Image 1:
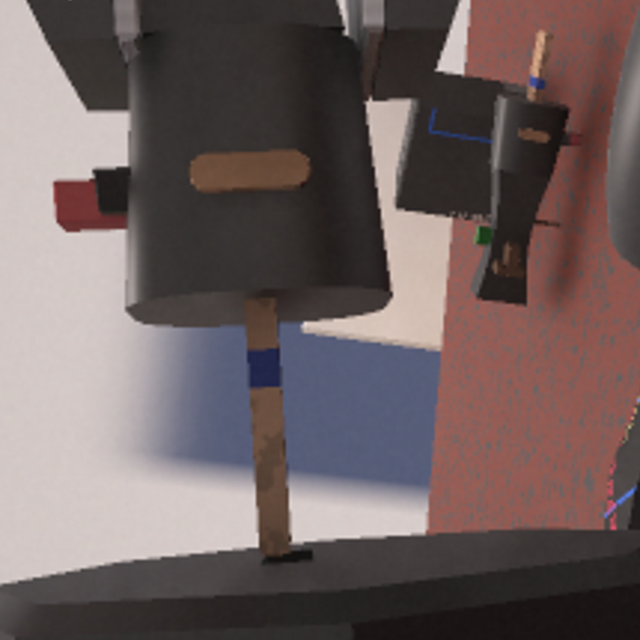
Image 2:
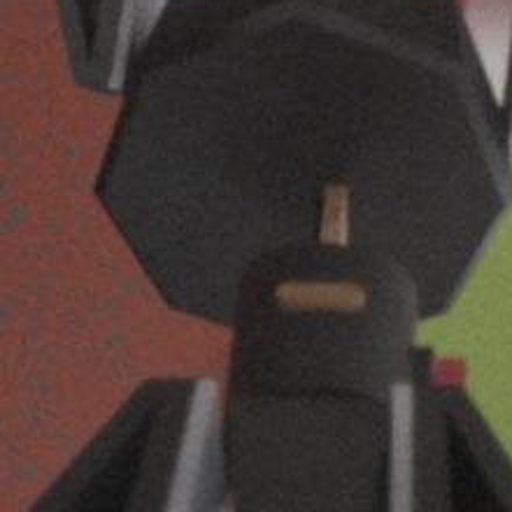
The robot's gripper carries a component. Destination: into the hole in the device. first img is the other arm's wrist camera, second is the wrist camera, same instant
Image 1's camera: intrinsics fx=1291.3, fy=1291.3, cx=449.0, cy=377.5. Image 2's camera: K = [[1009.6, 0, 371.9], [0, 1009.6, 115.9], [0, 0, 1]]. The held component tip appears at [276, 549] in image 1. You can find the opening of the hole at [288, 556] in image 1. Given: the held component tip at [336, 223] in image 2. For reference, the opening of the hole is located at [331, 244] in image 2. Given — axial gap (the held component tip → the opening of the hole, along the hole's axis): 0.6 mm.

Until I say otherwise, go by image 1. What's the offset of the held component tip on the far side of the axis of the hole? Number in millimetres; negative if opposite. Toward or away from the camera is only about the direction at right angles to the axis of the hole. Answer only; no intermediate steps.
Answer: -2.9
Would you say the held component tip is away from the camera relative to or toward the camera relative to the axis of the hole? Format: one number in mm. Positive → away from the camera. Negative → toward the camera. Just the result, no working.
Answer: -2.9
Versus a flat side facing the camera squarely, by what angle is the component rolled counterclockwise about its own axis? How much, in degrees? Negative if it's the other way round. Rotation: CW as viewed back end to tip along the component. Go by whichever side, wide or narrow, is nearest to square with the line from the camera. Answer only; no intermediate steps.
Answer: -1
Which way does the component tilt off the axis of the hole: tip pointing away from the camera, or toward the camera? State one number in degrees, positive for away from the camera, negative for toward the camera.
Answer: 0
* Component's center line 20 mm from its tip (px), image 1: [255, 215]
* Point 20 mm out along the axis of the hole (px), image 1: [267, 234]
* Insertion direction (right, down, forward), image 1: [0.07, 1.00, -0.06]
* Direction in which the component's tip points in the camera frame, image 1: [0.07, 1.00, -0.06]
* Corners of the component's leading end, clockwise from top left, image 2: [327, 184], [344, 185], [345, 261], [329, 260]
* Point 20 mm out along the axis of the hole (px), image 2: [317, 390]
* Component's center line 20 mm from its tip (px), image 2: [322, 369]
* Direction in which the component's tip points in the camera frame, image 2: [0.03, -0.49, 0.87]
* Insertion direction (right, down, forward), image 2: [0.02, -0.49, 0.87]
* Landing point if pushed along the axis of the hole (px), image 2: [337, 220]
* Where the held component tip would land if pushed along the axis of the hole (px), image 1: [277, 560]
